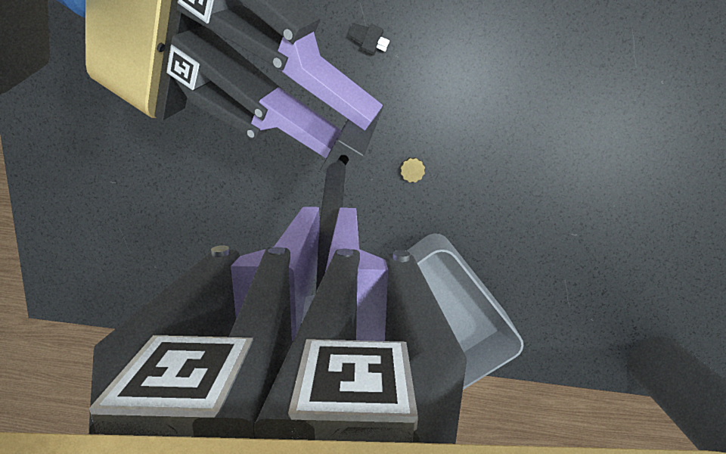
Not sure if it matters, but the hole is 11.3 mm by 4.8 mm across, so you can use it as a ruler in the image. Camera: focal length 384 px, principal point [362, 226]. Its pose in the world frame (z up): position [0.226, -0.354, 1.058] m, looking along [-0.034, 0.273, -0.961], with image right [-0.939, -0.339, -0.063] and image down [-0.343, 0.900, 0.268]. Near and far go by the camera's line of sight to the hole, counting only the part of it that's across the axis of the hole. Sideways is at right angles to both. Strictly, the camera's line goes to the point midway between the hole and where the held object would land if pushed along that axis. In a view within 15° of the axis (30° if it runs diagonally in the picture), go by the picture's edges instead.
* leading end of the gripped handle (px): [336, 163]
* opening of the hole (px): [341, 163]
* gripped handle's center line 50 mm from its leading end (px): [328, 239]
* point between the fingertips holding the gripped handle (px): [329, 234]
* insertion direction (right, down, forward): [0.21, -0.65, 0.73]
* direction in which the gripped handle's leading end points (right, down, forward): [0.02, -0.72, 0.69]
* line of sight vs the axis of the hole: 36°
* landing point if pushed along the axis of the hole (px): [337, 161]

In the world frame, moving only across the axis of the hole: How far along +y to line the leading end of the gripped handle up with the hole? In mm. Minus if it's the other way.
0.3

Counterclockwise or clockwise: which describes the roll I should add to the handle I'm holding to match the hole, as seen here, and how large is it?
Counterclockwise, 42°.

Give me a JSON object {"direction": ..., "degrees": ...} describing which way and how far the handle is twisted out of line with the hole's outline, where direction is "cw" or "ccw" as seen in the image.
{"direction": "cw", "degrees": 42}

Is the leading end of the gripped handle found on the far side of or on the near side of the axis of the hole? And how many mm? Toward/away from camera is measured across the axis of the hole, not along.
near side, 0.1 mm

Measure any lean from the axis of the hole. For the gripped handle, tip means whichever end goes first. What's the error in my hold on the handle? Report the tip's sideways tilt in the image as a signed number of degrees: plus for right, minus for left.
-12°

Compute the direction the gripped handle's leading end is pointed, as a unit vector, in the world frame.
[0.20, -0.46, -0.86]

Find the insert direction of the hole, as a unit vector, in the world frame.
[0.00, -0.46, -0.89]

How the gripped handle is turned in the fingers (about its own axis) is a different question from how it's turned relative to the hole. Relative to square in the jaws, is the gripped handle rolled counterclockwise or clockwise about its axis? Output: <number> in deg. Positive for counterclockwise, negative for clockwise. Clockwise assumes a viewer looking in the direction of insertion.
20
